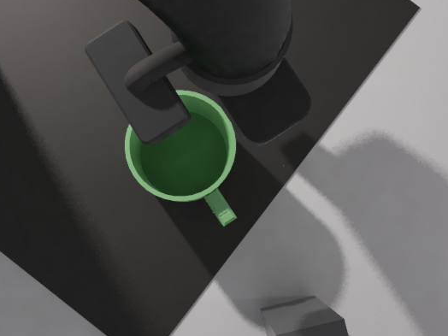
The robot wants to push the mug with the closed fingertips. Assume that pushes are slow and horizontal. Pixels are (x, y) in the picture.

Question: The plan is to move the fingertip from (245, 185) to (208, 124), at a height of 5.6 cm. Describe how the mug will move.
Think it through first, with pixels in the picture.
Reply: In the picture, it goes mostly up.
The center of mass is at (186, 157).
The push's line passes right of the center of mass.
Pushing up, right of the center of mass, turns it counterclockwise.
Answer: It slides, and turns counterclockwise by about 40° (seen from above).
